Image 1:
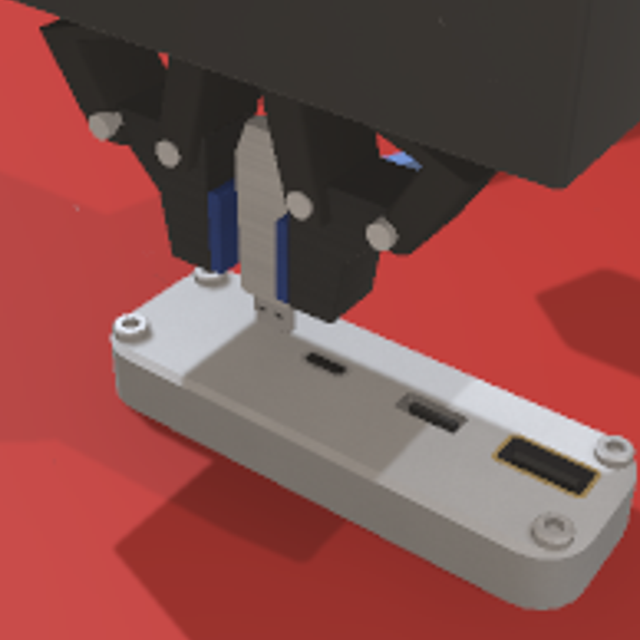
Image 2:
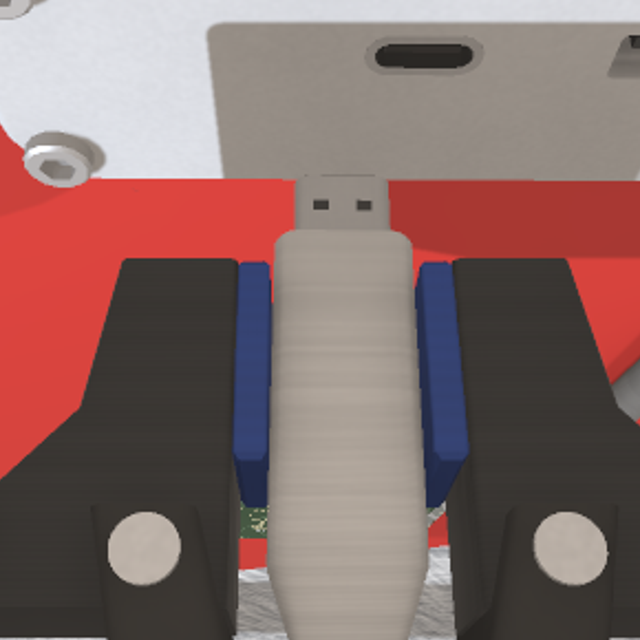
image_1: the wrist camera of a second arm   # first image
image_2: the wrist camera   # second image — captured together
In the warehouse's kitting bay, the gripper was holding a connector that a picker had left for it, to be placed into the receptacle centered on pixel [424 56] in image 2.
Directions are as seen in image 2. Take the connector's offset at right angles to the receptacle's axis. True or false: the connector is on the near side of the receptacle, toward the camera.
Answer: False

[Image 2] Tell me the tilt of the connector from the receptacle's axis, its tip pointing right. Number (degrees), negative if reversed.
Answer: +1
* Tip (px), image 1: [274, 323]
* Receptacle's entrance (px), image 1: [325, 364]
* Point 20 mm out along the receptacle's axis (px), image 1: [326, 275]
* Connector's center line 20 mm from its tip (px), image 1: [272, 229]
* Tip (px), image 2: [341, 182]
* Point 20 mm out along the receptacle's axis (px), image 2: [440, 248]
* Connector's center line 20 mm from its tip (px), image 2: [344, 389]
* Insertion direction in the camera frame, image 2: [0.00, -0.89, 0.46]
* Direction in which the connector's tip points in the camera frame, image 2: [0.01, -0.89, 0.45]
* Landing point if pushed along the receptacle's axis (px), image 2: [339, 99]
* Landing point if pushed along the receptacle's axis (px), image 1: [275, 365]
